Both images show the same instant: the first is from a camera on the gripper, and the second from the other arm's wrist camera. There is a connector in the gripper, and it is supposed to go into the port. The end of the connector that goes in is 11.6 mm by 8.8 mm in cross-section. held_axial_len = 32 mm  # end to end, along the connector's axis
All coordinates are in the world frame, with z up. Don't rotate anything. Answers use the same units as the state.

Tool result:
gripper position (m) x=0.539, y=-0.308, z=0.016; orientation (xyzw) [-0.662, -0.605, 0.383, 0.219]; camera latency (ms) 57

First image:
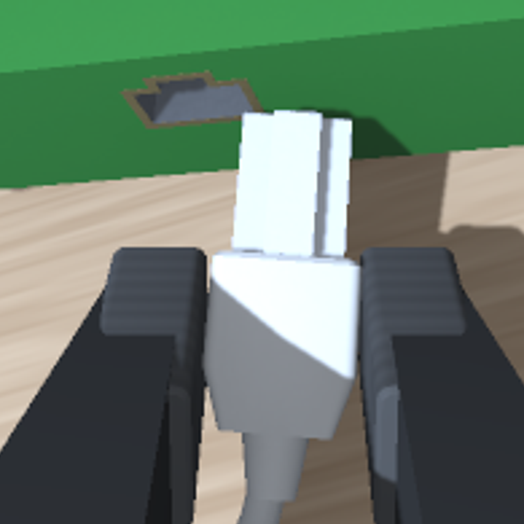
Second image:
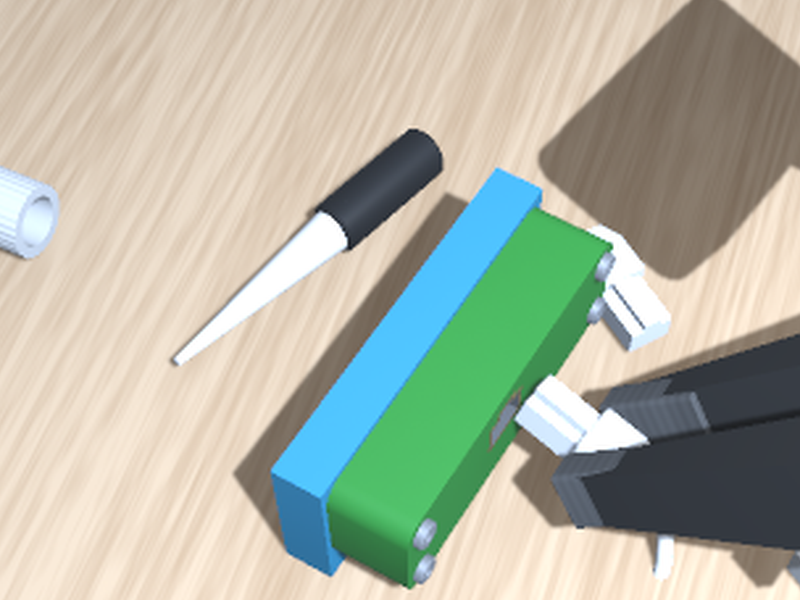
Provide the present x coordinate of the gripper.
0.539 m
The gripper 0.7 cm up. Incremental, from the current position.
x=0.000, y=0.000, z=0.007
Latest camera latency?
57 ms
